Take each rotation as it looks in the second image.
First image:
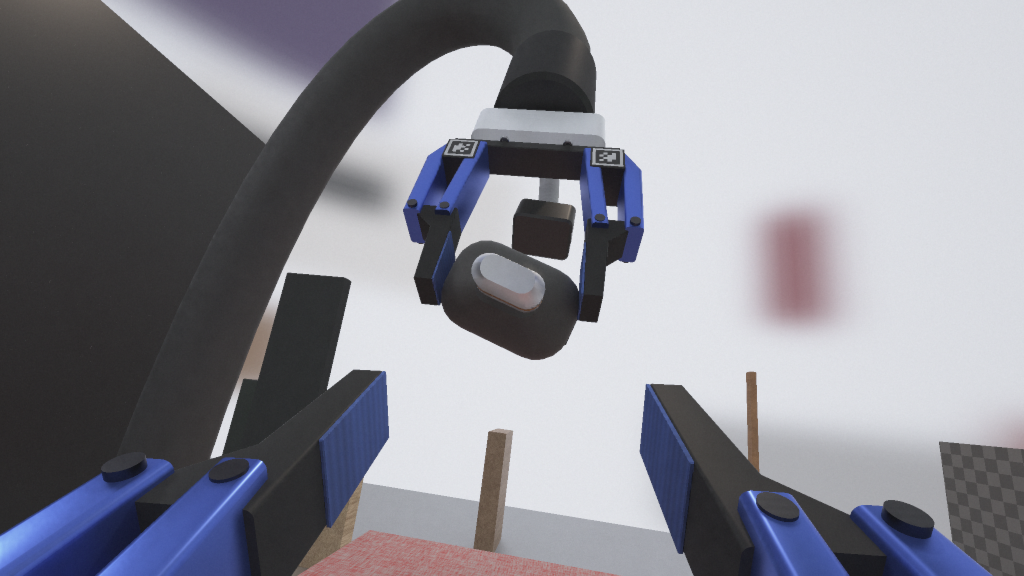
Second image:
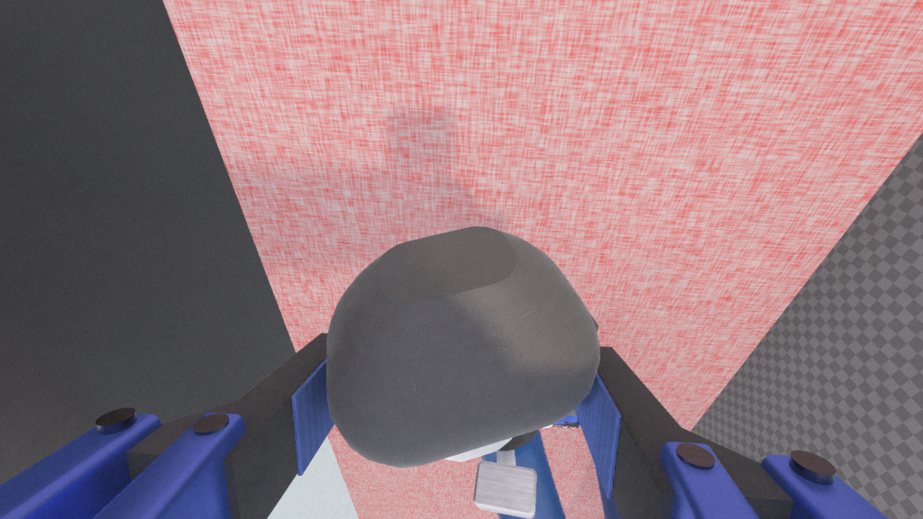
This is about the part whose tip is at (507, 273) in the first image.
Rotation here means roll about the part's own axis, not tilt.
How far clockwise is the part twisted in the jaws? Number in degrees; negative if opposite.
-18.7
